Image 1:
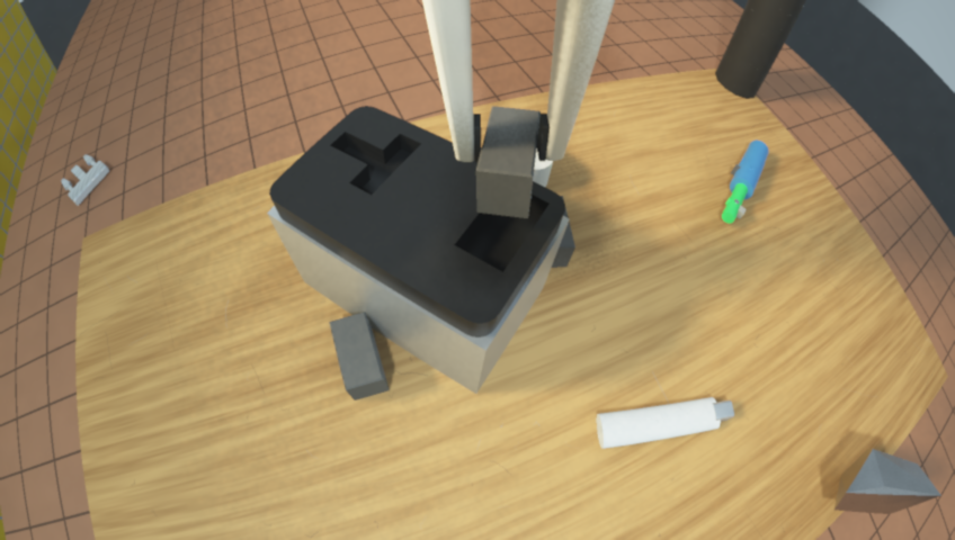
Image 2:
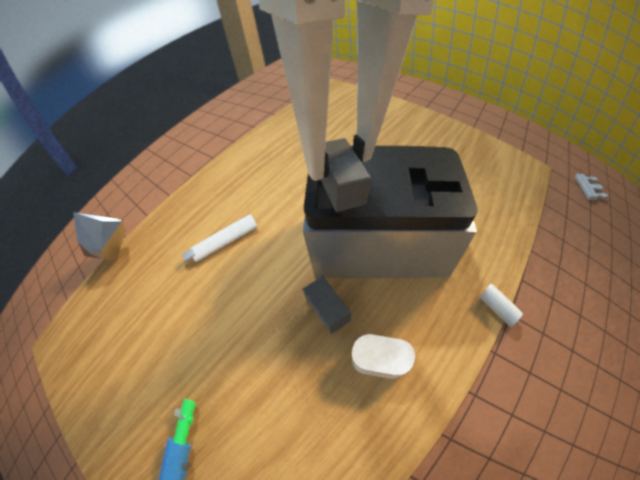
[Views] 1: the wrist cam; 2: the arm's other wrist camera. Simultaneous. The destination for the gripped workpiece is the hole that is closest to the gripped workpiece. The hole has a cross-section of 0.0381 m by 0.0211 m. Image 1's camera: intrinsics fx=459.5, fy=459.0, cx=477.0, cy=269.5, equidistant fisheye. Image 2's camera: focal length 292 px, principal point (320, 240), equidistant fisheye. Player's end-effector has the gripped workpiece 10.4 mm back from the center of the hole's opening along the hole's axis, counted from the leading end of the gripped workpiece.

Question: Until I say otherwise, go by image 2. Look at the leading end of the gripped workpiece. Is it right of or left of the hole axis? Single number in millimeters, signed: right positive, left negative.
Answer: +5
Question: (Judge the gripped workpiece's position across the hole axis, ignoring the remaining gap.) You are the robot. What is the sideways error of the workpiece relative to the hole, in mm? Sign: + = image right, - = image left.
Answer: +5 mm
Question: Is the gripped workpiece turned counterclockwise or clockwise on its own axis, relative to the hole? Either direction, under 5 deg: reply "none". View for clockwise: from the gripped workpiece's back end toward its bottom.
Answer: Counterclockwise
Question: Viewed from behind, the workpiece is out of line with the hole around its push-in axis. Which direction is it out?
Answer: Counterclockwise
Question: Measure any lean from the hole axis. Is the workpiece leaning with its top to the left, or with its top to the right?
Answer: Top to the right
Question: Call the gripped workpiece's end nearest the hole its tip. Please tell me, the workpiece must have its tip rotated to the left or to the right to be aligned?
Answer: To the right.
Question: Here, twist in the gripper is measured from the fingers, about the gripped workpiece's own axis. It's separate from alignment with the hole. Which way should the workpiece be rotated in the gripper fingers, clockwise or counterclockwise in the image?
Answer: Counterclockwise
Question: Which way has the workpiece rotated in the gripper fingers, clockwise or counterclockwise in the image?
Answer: Clockwise
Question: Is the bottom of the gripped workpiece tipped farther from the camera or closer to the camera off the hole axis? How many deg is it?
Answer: Farther, 1 deg
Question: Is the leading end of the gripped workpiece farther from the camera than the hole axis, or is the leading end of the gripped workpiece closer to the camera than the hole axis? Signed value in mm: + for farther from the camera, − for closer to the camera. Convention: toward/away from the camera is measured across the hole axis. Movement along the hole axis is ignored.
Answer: -12
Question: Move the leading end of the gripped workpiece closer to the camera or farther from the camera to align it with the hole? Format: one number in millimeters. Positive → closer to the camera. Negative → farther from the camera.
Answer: -12
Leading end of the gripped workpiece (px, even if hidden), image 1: (508, 181)
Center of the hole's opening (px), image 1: (503, 223)
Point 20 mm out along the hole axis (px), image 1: (509, 190)
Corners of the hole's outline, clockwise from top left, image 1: (504, 180), (549, 203), (503, 272), (454, 245)
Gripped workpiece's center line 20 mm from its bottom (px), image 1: (510, 142)
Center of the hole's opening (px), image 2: (332, 185)
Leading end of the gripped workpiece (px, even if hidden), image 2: (340, 187)
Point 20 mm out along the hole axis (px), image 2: (330, 162)
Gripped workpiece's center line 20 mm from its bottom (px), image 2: (341, 162)
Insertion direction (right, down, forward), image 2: [0.10, 0.55, 0.83]
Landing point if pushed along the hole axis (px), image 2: (341, 198)
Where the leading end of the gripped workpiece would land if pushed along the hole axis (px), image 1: (505, 198)
